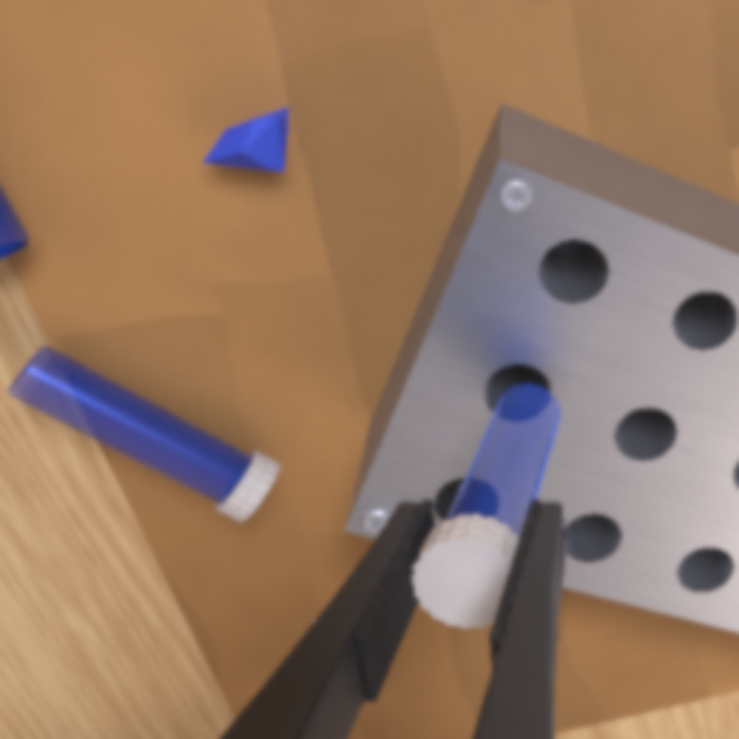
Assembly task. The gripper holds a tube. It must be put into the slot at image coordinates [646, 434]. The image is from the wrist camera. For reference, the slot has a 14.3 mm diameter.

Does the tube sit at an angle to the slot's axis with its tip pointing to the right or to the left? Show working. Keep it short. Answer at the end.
Tip at x=529, y=410
50 mm back along its center line: x=479, y=548
If it were straight, that would be at x=535, y=565
The difference has a component of 52.6 px to the left
At about 6.18 px/mm, that's 52.6 / 6.18 = 8.5 mm
Its rear end leans asin(8.5 / 50) = 10° that way, so its tip points to the right
Final answer: right

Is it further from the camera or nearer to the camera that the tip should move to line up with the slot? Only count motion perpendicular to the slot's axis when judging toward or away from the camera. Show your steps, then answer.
Tip at x=529, y=410, slot at x=646, y=434
Gap along the axis ≈ 5.3 mm
Pushed straight in, it lands at x=529, y=398
Its miss has a component of 53.4 px nearer to the camera
Scale that way ≈ 3.87 px/mm
Offset = 53.4 / 3.87 = 13.8 mm
Final answer: further

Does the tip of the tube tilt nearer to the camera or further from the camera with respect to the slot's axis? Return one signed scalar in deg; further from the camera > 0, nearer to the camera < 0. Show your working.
Tip at x=529, y=410
50 mm back along its center line: x=479, y=548
If it were straight, that would be at x=535, y=565
The difference has a component of 22.2 px nearer to the camera
At about 4.83 px/mm, that's 22.2 / 4.83 = 4.6 mm
Its rear end leans asin(4.6 / 50) = 5° that way, so its tip points further from the camera
Final answer: +5

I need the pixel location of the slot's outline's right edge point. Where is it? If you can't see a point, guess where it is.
x=677, y=429

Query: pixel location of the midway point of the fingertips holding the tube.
x=484, y=526

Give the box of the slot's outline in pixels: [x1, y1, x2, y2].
[614, 407, 677, 461]

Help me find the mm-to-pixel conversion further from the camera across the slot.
3.7

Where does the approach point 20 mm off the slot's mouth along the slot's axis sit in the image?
x=657, y=486

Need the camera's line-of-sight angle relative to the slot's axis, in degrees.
33°

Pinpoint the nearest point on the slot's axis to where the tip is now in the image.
x=649, y=447

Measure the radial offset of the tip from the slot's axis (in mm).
27.9 mm
